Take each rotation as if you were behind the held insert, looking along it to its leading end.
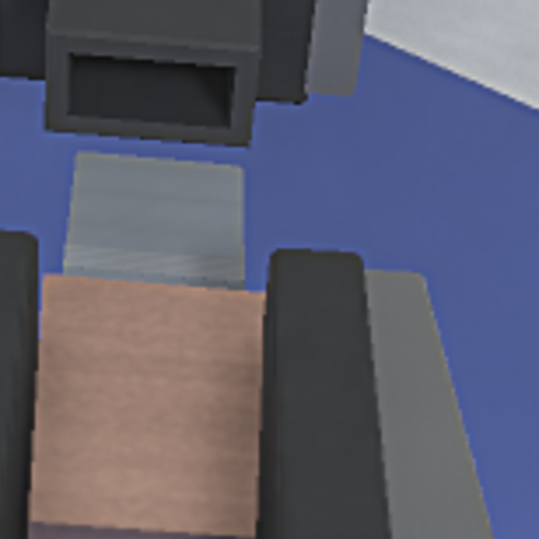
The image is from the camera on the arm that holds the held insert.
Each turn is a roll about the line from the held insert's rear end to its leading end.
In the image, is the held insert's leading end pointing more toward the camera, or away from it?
Away
